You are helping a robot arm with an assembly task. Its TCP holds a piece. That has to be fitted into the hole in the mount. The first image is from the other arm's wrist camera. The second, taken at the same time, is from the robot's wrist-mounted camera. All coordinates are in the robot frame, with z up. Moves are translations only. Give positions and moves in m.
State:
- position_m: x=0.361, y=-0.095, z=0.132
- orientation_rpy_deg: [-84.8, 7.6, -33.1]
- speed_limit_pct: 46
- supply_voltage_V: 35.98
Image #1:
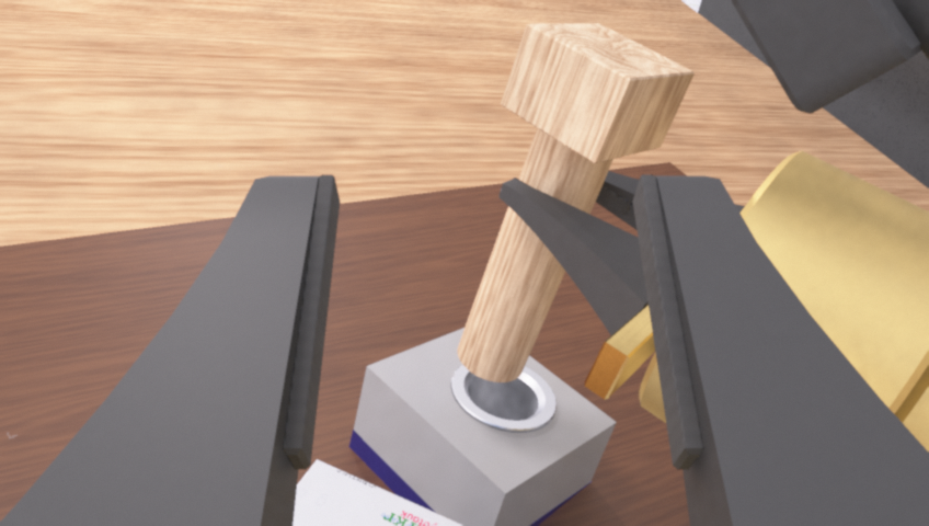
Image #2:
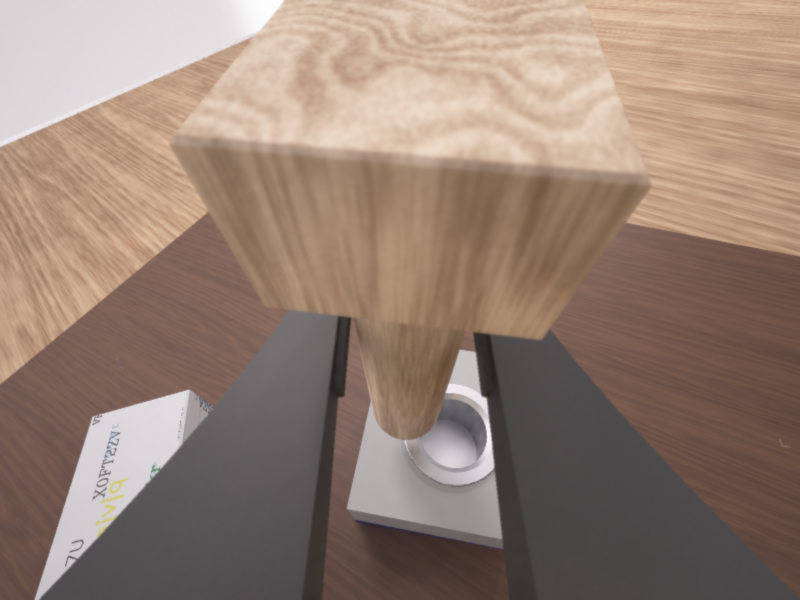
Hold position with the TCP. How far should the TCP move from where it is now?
x=0.000, y=0.000, z=0.000
